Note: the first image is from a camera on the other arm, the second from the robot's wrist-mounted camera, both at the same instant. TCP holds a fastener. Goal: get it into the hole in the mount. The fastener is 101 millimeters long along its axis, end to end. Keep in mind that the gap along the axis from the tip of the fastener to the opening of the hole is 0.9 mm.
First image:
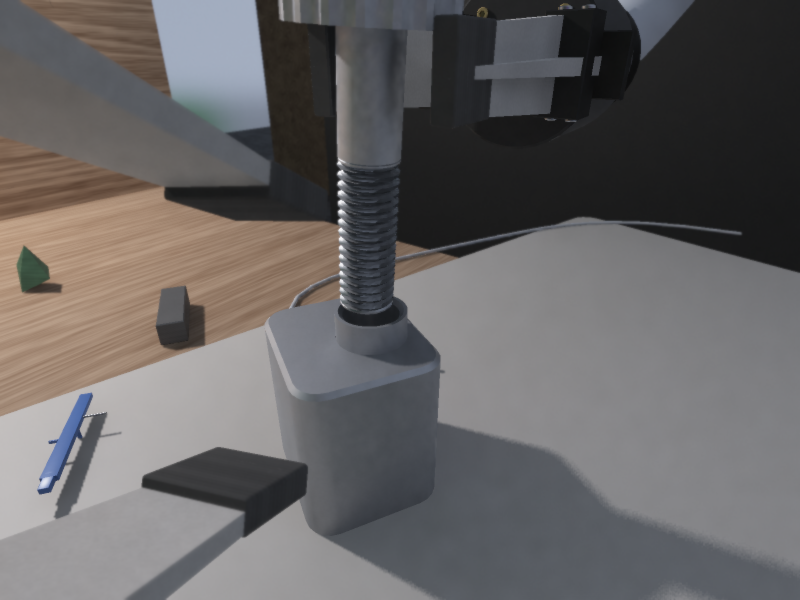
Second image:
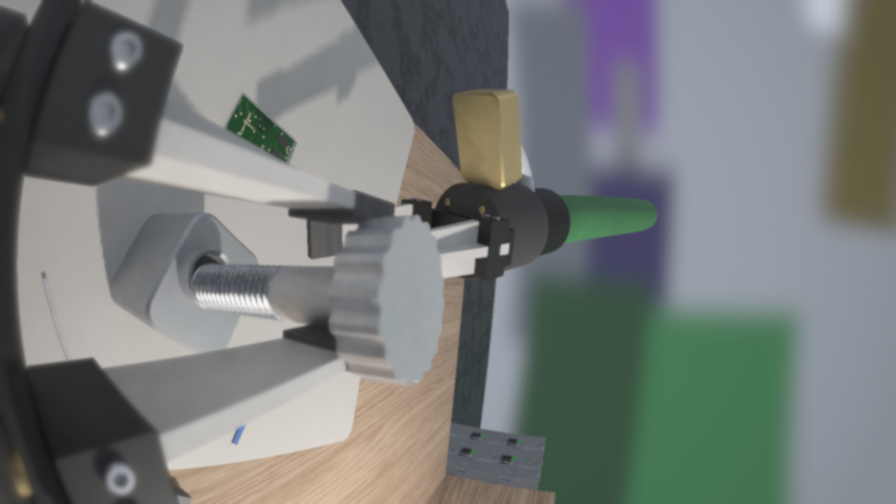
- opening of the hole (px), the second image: x=212, y=276
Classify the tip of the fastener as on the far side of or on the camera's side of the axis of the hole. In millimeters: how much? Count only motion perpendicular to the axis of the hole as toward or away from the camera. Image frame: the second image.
camera's side, 2.1 mm
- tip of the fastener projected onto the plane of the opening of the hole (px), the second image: x=206, y=286
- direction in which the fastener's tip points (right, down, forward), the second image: [-0.96, 0.02, 0.29]
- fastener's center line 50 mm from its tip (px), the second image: x=284, y=293
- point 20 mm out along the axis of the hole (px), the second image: x=237, y=282
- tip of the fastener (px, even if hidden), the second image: x=207, y=286
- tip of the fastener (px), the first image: x=366, y=301
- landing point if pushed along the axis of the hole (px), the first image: x=366, y=303
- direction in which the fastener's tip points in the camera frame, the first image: [-0.05, 0.85, 0.52]
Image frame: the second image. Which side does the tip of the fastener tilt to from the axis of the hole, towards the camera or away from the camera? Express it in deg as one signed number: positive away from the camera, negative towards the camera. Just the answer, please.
-1
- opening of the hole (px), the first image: x=370, y=309
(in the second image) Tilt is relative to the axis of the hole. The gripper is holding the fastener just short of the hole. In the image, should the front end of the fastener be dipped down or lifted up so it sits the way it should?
up
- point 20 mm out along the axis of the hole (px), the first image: x=369, y=257
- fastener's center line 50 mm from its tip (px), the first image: x=369, y=163
